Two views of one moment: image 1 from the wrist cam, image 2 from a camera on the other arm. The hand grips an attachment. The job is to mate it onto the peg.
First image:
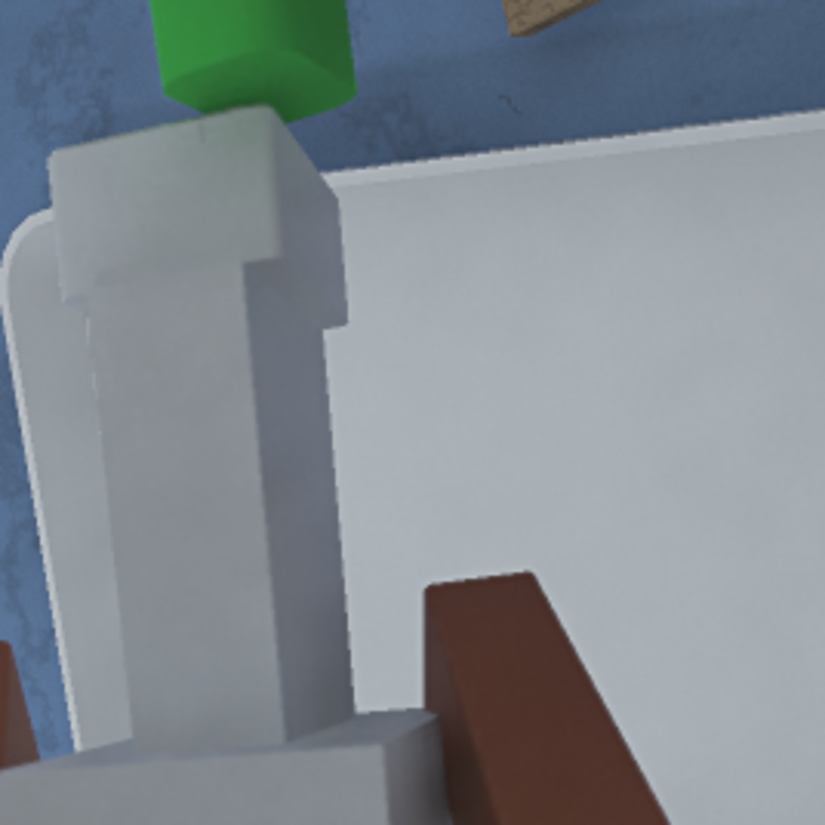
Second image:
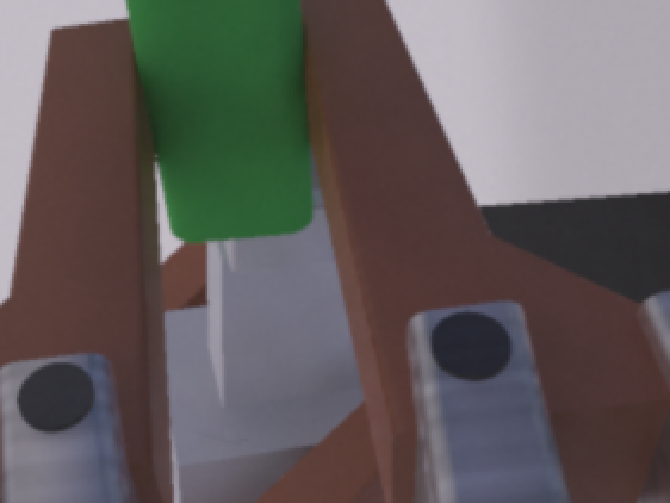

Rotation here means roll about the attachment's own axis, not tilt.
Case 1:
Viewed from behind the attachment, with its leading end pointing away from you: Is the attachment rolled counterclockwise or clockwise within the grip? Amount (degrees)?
16 deg counterclockwise
